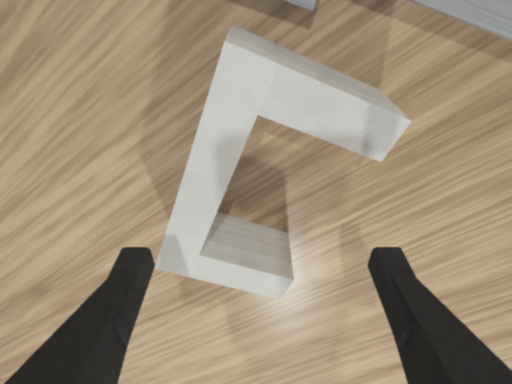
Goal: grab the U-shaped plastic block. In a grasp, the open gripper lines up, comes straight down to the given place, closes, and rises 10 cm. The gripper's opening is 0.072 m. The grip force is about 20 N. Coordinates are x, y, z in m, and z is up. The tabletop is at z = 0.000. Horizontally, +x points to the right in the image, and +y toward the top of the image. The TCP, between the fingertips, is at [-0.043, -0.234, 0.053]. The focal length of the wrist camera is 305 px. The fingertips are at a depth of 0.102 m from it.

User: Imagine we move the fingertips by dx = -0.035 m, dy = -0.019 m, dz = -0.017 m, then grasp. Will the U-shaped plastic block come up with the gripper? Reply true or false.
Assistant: false

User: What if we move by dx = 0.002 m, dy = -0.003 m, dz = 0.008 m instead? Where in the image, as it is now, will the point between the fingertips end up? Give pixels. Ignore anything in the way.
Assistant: [267, 282]

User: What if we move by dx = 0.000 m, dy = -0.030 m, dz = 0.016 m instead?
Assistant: [260, 351]
